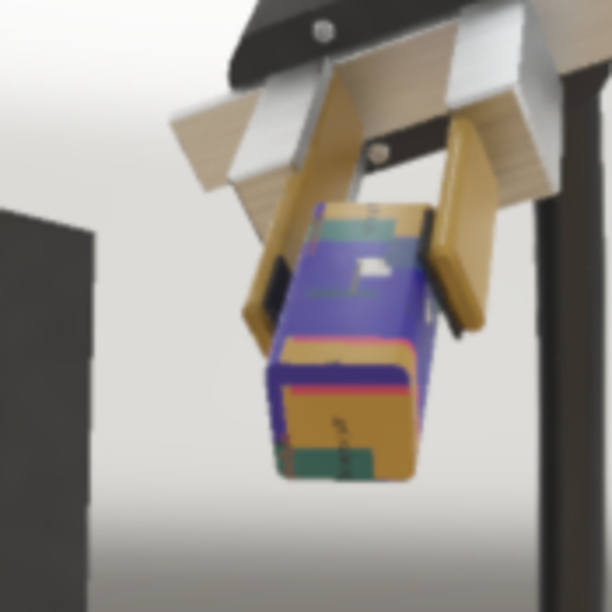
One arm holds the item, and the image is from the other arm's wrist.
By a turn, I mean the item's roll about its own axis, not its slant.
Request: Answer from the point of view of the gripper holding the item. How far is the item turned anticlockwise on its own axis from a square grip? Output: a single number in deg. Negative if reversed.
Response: 19
